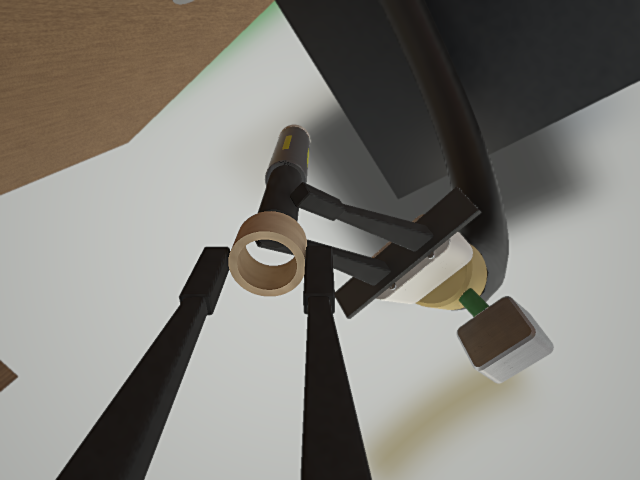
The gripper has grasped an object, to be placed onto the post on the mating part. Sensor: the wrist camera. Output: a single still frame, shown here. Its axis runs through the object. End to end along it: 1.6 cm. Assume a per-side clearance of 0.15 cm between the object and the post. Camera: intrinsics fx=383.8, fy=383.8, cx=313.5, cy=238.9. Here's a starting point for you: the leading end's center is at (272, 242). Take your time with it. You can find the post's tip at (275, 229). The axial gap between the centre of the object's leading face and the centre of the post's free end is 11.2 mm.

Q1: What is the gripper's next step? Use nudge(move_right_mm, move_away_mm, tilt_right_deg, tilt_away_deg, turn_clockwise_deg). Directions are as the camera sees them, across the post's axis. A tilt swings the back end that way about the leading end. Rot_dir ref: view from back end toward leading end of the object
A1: nudge(0.0, 0.0, 0, 0, 0)
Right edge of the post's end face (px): (296, 233)
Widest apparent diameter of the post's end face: 43 px
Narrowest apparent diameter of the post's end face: 38 px
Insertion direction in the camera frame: [0.01, -0.48, 0.88]
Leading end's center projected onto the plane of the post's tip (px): (275, 229)
